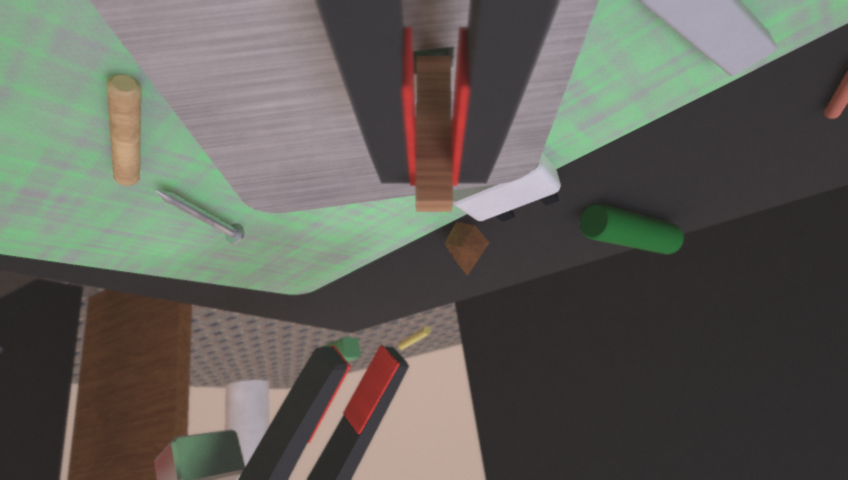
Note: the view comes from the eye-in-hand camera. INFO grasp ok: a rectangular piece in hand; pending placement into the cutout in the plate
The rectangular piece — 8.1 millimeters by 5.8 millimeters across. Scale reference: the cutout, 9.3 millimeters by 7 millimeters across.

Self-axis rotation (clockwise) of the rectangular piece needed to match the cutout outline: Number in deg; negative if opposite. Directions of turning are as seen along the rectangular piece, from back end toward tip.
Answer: 0
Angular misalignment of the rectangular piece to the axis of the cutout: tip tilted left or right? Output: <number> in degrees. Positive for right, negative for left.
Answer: 9
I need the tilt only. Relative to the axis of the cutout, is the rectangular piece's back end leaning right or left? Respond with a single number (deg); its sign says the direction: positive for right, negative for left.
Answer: -9
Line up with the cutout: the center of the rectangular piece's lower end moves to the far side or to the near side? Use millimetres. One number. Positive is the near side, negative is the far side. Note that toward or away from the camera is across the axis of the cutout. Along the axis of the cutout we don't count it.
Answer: 0
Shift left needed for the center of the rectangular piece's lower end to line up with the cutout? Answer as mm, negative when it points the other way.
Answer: 0
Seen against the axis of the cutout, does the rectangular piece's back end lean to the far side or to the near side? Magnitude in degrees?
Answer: Far side, 2°
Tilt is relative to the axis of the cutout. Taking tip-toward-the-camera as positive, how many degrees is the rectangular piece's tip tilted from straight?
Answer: 2 degrees
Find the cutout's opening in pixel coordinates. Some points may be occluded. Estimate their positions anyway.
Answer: (433, 60)
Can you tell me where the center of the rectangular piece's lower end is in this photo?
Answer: (433, 63)
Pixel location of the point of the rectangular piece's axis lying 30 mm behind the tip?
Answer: (433, 173)
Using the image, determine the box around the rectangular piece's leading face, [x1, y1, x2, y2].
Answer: [416, 55, 450, 71]
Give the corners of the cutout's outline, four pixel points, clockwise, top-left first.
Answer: (414, 52), (452, 47), (451, 68), (415, 72)
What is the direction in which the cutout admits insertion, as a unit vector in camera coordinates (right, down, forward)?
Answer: [-0.15, -0.91, 0.38]
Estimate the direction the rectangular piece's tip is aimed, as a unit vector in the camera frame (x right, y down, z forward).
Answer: [0.00, -0.95, 0.32]
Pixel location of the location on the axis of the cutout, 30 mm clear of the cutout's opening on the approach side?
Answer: (453, 164)
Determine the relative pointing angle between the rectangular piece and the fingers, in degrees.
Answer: 90°
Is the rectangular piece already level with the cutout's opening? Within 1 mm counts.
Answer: Yes
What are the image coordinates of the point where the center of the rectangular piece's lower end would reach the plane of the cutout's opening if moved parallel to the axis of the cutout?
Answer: (433, 60)
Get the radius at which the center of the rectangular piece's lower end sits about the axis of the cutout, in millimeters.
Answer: 0 mm
